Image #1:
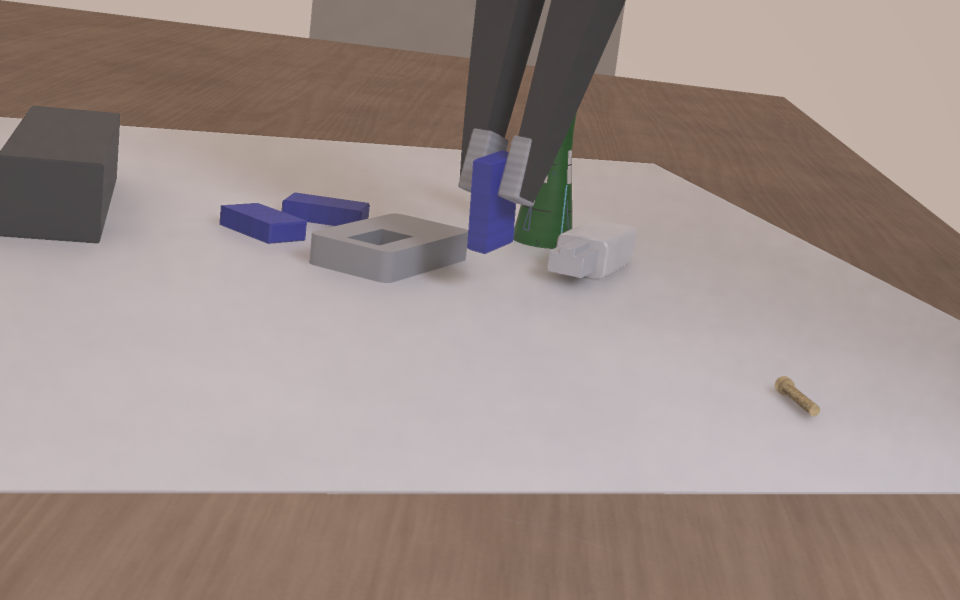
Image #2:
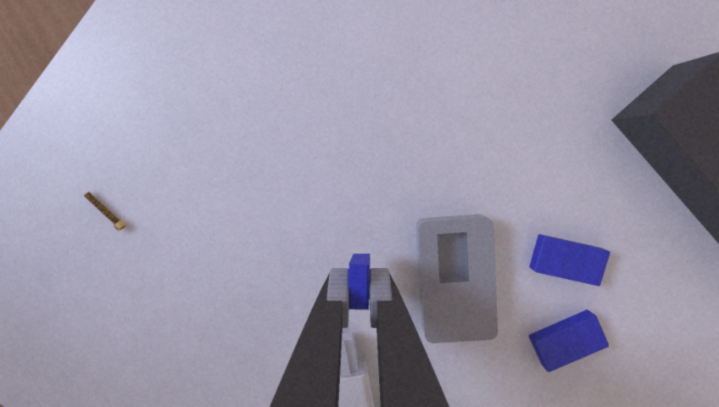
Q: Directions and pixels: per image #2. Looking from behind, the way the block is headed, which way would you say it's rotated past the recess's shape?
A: Clockwise.
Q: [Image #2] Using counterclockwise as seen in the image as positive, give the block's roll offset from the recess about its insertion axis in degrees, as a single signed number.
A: -4.3
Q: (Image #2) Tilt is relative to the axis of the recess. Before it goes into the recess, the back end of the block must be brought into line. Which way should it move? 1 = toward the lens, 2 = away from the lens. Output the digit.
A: 2
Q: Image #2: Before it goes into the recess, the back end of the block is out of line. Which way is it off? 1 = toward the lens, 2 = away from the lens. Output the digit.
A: 1
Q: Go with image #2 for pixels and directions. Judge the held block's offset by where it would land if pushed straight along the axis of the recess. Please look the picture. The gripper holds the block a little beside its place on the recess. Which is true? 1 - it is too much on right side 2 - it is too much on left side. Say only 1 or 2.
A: 2
